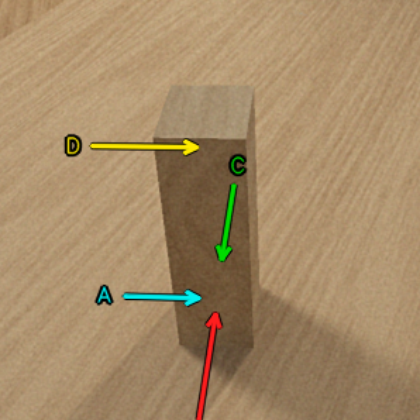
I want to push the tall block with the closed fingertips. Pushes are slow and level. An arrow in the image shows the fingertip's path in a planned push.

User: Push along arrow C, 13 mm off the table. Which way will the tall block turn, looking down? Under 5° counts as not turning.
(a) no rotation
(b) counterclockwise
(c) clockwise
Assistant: a
